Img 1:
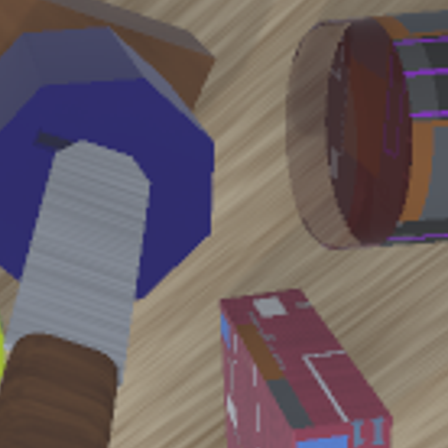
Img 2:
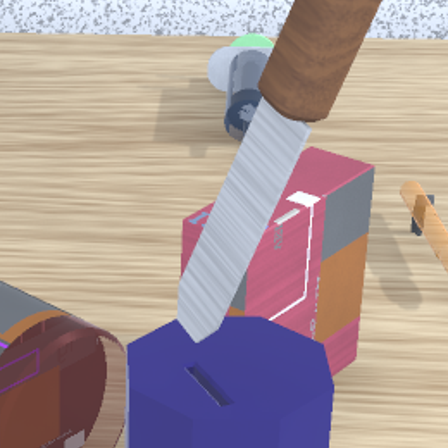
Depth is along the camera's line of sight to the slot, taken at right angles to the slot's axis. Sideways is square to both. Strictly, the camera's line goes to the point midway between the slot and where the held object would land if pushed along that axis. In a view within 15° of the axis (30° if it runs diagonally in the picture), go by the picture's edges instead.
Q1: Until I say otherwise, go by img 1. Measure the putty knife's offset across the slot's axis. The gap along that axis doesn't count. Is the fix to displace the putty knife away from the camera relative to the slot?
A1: Yes
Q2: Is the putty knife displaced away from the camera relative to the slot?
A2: No
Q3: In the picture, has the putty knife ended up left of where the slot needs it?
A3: No
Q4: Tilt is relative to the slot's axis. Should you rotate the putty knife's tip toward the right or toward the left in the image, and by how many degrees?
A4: Toward the left, 18°
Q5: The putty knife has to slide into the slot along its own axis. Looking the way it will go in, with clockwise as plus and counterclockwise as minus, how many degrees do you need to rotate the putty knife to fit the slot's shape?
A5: +4°
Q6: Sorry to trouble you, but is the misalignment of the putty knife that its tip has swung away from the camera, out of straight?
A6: No
